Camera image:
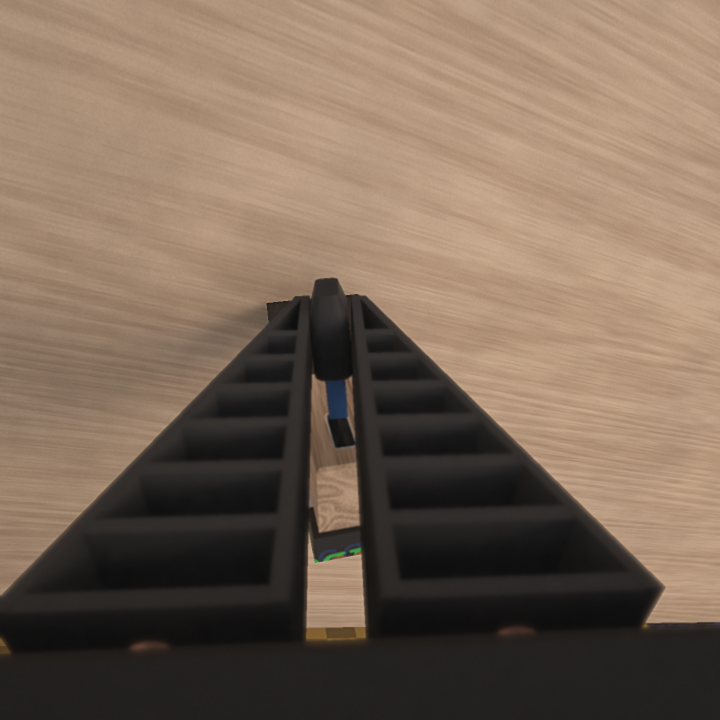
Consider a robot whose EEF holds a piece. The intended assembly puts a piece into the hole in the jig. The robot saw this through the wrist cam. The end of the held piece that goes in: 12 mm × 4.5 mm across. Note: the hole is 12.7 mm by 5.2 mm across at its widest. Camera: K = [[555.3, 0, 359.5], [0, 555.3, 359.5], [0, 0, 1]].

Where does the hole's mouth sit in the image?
(340, 429)

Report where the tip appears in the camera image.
(338, 405)

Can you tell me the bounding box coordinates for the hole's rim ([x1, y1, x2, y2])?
[325, 412, 356, 448]

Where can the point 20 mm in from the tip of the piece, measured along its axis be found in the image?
(330, 333)

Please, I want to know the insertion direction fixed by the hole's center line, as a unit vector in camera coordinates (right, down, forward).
[-0.02, 0.82, 0.58]

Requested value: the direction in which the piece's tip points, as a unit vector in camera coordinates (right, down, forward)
[0.06, 0.87, 0.49]

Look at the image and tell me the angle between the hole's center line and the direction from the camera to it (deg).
48

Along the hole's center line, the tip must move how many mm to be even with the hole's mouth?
6.0 mm

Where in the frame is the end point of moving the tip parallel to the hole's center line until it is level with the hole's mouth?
(338, 423)

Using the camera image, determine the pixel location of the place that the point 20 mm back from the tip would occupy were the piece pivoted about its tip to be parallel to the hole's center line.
(337, 337)

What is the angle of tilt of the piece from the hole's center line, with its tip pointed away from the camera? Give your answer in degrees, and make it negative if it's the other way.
-6

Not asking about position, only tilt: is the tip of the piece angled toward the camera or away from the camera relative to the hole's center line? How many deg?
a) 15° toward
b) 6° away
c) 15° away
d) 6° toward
d

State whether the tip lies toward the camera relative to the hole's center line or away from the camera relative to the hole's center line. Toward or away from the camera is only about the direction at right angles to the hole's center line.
away

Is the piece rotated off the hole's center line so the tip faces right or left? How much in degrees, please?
4° right

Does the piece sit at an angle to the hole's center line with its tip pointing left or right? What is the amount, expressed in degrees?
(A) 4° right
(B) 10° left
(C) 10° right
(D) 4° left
A

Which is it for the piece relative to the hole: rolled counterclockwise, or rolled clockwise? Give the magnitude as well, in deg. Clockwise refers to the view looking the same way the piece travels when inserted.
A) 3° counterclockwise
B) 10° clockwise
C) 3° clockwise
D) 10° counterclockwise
B

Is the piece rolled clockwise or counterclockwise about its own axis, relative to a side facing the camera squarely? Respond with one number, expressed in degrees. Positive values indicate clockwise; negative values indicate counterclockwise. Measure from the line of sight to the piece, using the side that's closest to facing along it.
2
